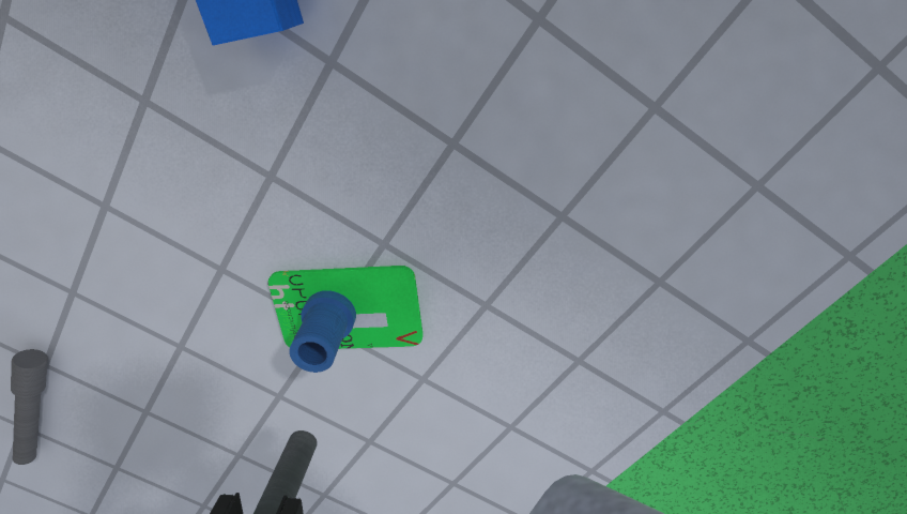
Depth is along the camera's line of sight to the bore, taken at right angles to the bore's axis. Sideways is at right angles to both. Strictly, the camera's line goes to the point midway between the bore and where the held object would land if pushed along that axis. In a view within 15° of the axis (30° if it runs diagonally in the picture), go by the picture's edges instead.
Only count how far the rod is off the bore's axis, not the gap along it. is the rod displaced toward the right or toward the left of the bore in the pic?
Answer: toward the right

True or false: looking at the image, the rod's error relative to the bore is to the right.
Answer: True

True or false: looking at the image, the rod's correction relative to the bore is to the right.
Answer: False

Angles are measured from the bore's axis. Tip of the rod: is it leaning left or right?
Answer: Right.

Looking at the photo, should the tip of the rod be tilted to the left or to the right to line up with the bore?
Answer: To the left.

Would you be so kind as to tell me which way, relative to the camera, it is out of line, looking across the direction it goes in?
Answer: Away from the camera

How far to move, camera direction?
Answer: 11.4 mm toward the camera.

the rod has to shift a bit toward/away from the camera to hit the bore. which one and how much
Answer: toward, 11.4 mm

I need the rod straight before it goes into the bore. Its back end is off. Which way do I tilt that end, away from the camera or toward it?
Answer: Away from the camera.

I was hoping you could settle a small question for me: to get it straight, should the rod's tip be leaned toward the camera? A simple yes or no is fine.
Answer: Yes

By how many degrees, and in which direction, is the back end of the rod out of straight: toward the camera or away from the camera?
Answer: 4.6°, toward the camera
